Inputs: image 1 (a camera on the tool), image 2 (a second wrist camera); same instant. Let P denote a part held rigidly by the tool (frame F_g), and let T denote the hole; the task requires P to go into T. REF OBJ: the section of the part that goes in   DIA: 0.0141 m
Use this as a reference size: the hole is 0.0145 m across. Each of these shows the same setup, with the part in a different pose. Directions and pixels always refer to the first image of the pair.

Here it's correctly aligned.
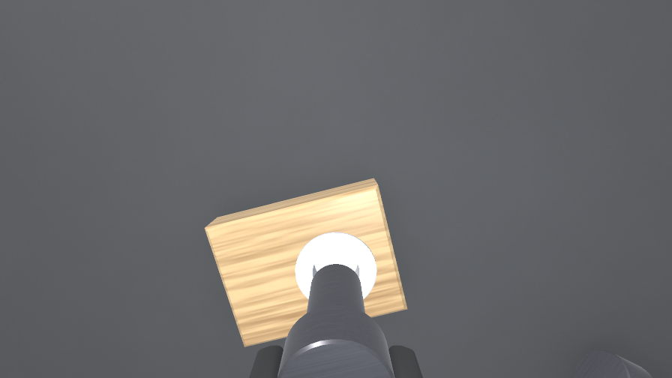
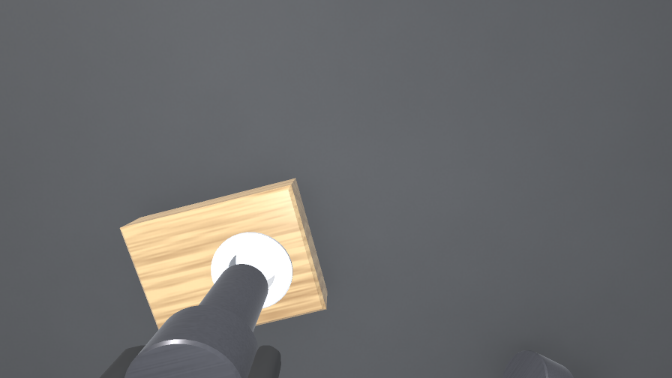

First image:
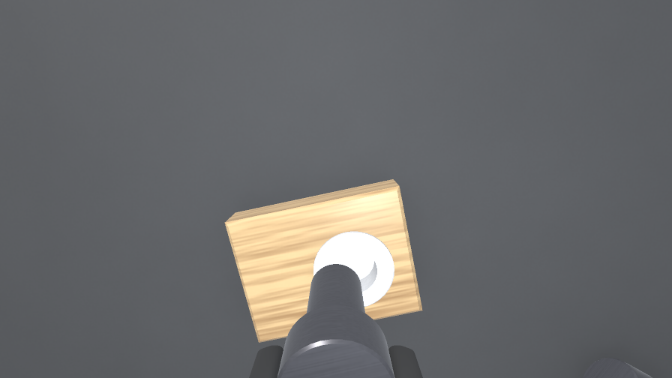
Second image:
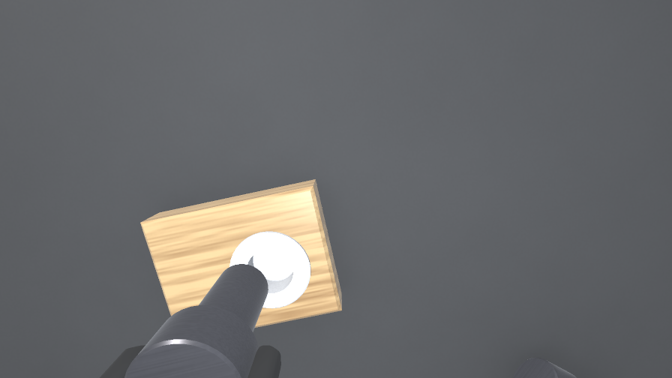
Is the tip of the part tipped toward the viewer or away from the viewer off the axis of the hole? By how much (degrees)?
0°
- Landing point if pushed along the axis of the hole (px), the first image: x=335, y=271

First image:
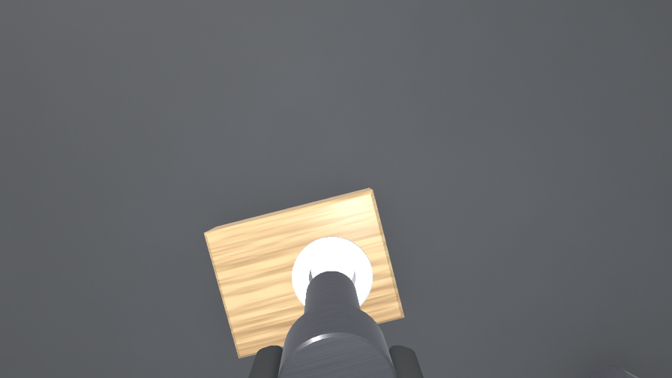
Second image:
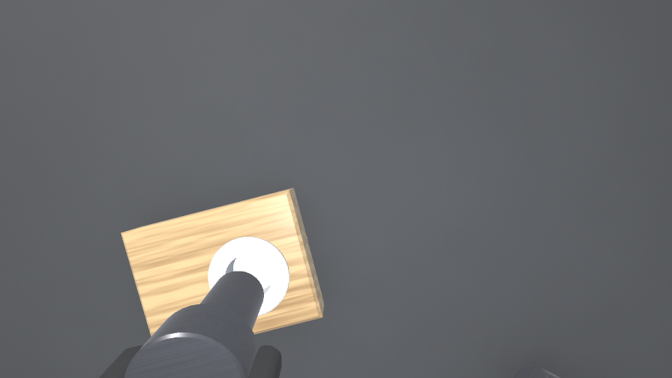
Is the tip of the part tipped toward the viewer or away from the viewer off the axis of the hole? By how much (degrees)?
3° toward
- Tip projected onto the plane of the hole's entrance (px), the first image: x=331, y=283

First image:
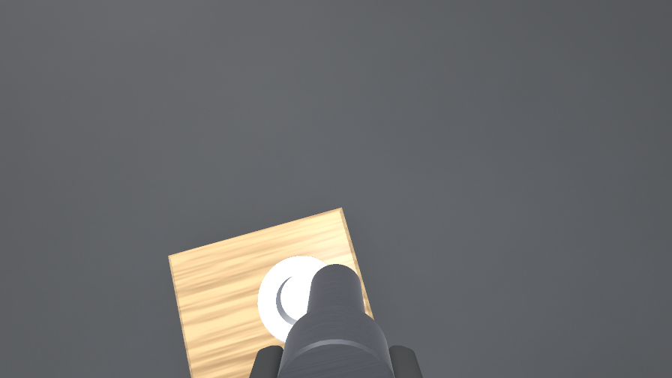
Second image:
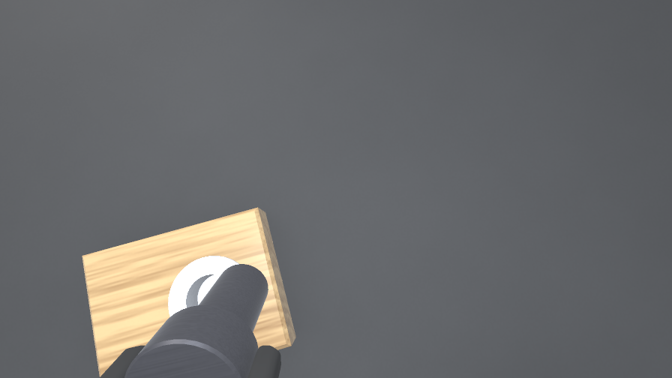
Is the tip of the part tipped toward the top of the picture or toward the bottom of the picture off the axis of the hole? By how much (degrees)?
22° up
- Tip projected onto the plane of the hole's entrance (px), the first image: x=336, y=286
